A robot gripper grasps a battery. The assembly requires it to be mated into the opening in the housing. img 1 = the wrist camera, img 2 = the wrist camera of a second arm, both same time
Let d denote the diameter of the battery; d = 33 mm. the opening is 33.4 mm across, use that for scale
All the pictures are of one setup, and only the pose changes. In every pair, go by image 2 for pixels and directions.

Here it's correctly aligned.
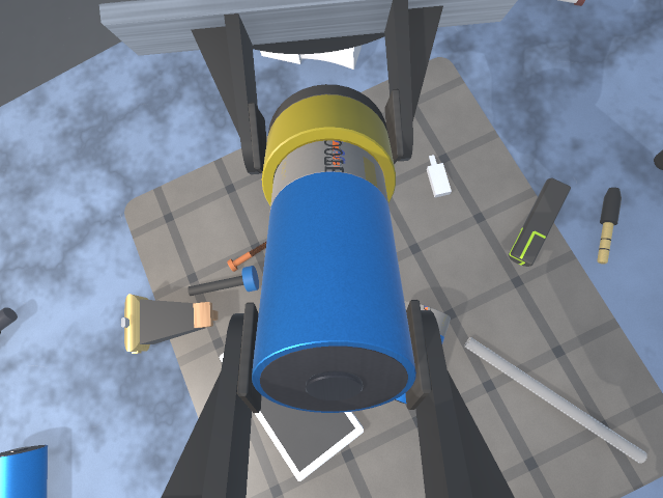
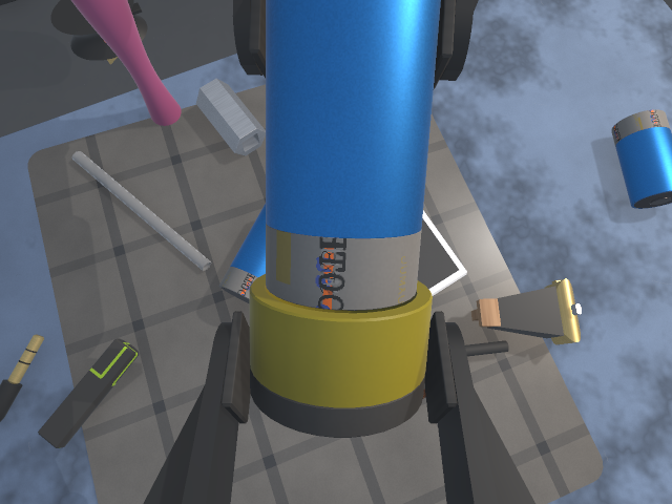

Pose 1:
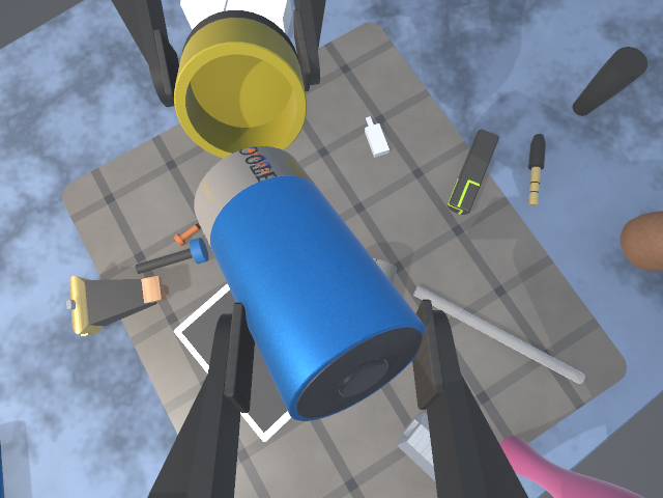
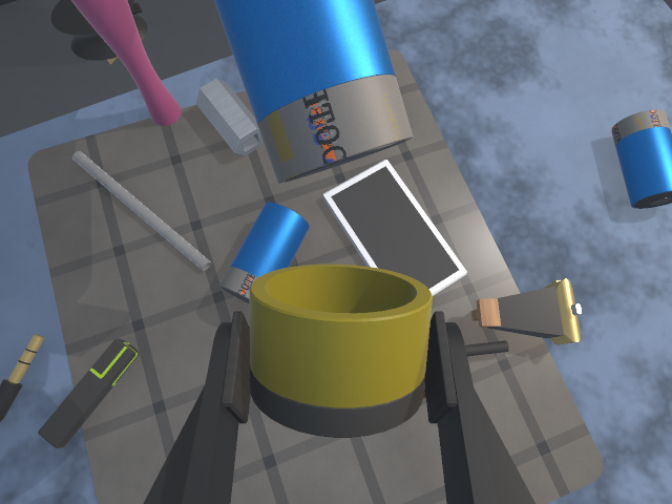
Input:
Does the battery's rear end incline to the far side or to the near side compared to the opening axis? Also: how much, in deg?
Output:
Far side, 2°

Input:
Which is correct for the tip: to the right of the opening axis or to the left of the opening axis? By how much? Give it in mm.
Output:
Left, 0.2 mm

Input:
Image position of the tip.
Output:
(345, 161)

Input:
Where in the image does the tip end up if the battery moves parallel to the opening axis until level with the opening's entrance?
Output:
(340, 271)

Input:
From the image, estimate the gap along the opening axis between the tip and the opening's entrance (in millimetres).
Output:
26.8 mm
